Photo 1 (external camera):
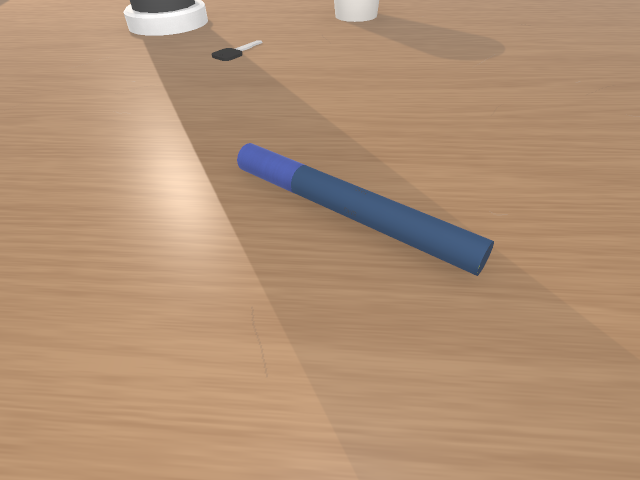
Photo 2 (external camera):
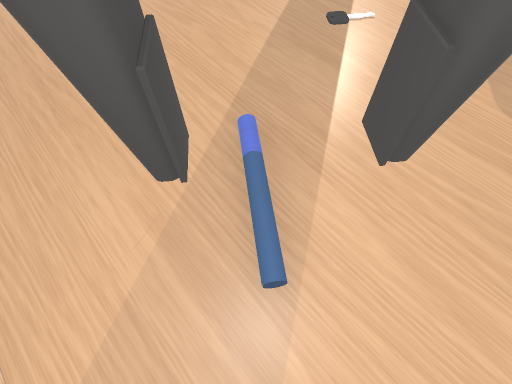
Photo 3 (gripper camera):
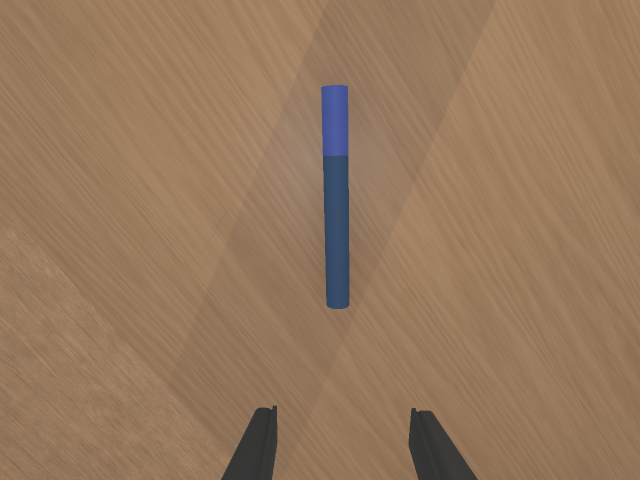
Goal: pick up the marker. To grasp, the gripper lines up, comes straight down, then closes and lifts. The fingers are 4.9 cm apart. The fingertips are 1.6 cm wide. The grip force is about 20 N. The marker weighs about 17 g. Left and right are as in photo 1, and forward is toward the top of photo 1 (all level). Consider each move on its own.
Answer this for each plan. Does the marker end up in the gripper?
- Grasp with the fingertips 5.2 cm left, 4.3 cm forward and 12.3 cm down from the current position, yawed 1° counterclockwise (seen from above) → Yes
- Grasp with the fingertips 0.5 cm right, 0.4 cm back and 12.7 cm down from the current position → Yes
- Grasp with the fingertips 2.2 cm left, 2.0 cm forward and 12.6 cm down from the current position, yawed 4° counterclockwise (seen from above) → Yes
